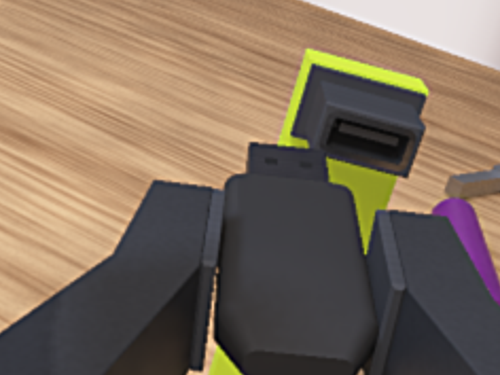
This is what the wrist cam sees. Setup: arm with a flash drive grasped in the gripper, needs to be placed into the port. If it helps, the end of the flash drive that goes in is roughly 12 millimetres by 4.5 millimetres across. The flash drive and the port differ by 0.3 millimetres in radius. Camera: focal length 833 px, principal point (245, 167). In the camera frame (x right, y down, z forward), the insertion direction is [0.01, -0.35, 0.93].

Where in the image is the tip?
(285, 157)
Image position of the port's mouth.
(367, 141)
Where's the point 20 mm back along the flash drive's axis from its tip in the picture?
(289, 229)
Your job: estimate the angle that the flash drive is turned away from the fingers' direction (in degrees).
3.4
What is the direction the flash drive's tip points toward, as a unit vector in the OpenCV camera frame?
[0.01, -0.50, 0.87]
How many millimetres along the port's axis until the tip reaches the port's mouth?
2.6 mm
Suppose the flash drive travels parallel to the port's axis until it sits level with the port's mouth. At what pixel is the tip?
(284, 151)
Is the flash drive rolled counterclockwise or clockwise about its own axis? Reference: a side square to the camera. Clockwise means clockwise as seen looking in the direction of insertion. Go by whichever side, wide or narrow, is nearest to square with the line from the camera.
clockwise
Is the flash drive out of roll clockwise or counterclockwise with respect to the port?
counterclockwise
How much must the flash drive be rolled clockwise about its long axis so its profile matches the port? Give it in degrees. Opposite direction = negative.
+8.0
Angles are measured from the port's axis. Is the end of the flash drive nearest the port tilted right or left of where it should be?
right
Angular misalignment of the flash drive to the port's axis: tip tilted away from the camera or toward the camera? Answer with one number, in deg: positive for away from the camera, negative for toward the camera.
-8.7
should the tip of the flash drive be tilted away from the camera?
yes
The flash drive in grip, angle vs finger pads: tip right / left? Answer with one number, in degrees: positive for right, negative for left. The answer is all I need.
-1.8
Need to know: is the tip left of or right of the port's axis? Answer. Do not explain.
left
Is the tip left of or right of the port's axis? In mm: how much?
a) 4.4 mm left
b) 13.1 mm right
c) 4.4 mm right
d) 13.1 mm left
d
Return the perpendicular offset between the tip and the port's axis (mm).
13.2
